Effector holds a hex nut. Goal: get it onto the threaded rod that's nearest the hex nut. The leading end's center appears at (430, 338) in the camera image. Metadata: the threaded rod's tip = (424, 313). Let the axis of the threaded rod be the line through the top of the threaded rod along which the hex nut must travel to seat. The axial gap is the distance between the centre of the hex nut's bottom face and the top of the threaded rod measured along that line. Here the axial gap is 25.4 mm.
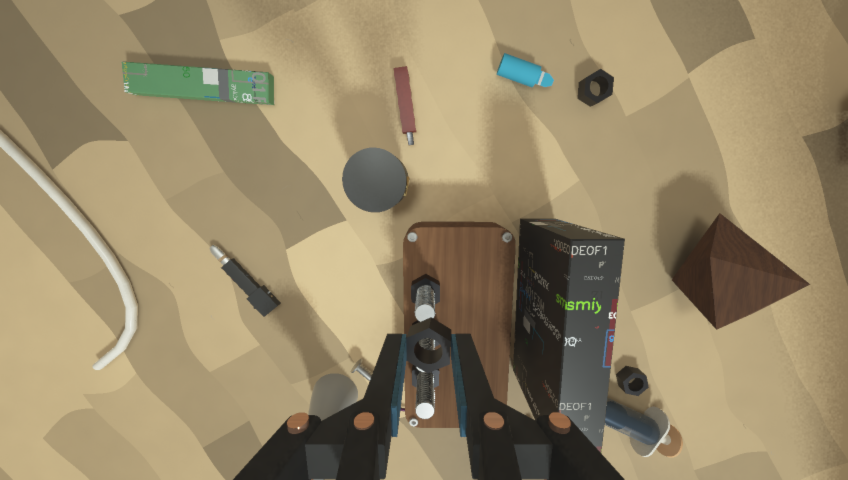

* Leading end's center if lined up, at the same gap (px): (424, 341)
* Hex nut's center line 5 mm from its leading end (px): (429, 345)
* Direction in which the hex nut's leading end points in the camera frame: [0.10, -0.22, 0.97]
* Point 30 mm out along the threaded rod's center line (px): (423, 347)
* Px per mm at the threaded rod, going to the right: 2.1
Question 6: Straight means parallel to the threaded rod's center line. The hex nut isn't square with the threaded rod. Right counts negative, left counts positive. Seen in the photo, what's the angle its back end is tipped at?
6°
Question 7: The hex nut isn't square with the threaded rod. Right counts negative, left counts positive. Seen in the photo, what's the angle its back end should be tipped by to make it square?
-6°
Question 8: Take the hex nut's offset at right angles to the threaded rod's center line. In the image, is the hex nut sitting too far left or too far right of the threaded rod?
Right
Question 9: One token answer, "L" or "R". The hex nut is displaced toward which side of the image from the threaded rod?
R
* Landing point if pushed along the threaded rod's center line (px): (430, 310)
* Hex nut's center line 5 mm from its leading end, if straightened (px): (430, 345)
